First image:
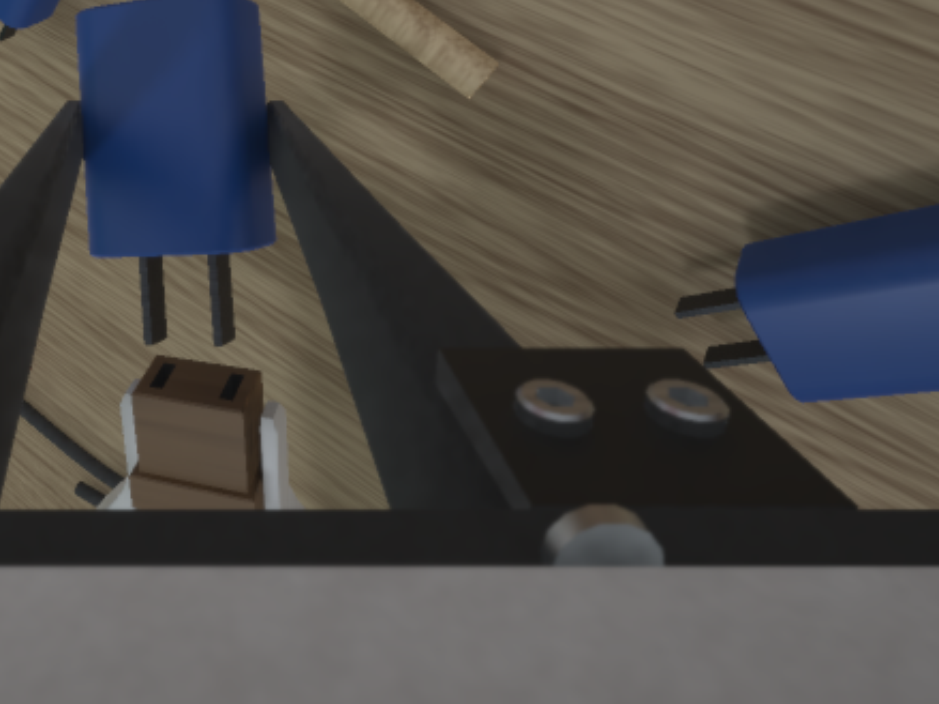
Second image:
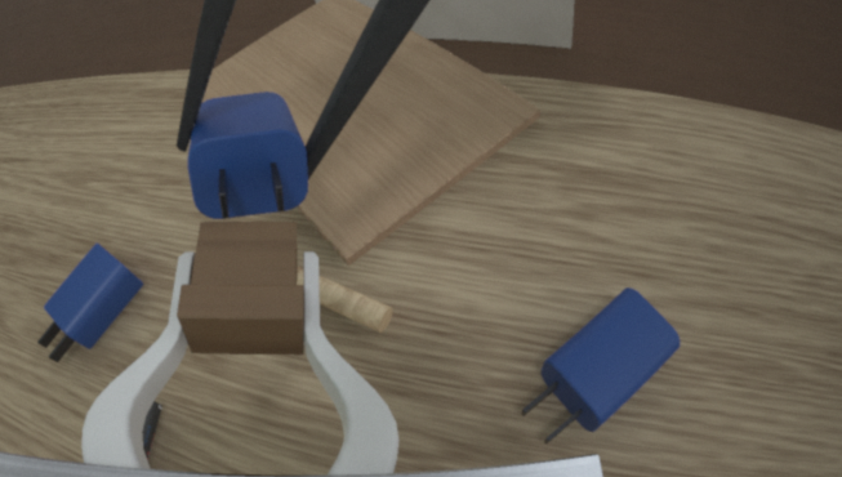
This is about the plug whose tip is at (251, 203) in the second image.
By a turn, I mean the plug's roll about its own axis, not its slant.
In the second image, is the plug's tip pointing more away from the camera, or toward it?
toward
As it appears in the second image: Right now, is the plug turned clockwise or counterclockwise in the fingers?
counterclockwise
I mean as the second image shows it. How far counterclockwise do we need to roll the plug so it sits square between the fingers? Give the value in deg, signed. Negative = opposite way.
-25.2
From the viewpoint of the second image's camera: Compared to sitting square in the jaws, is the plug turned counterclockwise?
yes
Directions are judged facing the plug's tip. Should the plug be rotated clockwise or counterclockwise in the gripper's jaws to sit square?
clockwise
